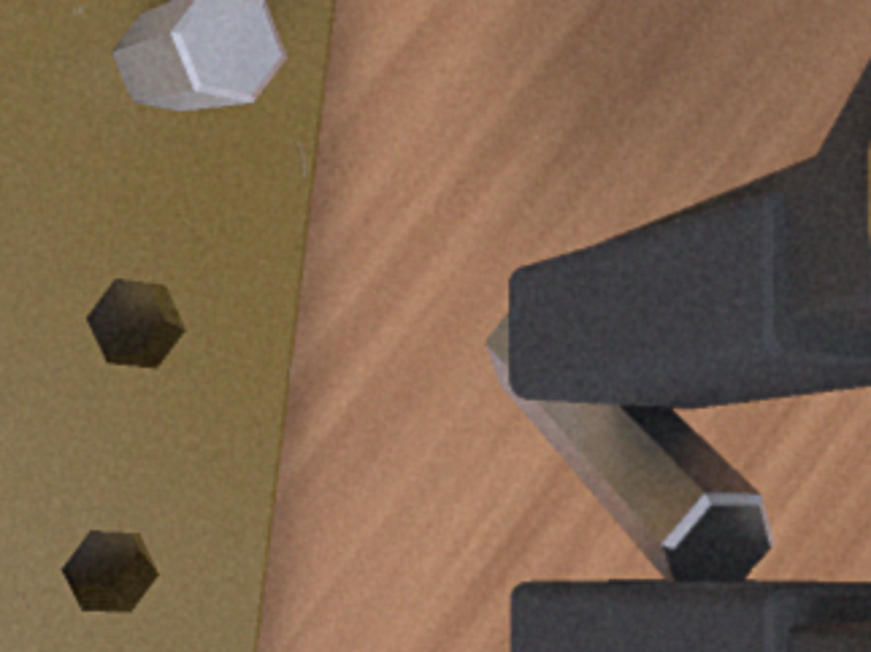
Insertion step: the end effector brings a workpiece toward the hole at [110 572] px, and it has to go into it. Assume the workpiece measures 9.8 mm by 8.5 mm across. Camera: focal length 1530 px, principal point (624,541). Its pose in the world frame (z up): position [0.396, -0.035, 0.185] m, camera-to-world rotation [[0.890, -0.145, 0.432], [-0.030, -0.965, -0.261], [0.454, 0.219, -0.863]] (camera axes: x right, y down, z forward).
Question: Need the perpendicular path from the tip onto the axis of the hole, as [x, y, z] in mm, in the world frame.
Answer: [-36.8, -24.2, 0.0]
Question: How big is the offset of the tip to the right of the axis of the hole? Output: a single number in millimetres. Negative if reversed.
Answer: 36.0
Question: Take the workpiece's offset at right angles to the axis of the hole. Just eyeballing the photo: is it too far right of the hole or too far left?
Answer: It's too far right.
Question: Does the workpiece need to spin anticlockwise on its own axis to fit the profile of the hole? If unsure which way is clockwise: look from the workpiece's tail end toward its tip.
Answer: no
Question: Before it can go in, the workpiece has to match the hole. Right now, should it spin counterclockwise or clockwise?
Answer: clockwise
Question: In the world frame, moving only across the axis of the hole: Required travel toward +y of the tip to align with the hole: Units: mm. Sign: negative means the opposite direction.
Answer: -24.2
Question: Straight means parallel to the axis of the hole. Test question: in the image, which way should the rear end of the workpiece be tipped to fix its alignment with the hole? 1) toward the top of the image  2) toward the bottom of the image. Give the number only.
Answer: 1
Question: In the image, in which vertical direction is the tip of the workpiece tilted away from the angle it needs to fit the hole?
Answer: Up
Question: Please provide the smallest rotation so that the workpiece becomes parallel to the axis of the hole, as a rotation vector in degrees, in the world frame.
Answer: [-16, 3, 0]
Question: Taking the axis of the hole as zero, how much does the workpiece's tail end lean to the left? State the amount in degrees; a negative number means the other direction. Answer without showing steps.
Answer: 2
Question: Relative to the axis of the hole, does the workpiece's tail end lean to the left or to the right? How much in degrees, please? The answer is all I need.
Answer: left, 2 deg
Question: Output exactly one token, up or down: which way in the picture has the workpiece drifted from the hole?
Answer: up
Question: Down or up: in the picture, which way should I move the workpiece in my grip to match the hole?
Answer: down
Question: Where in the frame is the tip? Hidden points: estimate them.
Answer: (530,342)
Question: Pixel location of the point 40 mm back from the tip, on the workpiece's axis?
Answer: (717,542)
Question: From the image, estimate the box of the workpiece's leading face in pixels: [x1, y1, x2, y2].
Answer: [490, 305, 568, 378]
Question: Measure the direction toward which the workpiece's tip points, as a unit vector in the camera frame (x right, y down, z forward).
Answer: [-0.40, -0.48, 0.78]
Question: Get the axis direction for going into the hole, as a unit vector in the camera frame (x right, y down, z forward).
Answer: [-0.45, -0.22, 0.86]
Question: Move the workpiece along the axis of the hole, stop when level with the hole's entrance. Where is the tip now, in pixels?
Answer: (425,314)
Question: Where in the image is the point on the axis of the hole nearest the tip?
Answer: (164,649)
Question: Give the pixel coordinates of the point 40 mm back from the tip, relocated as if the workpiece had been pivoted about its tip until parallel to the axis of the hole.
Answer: (749,401)
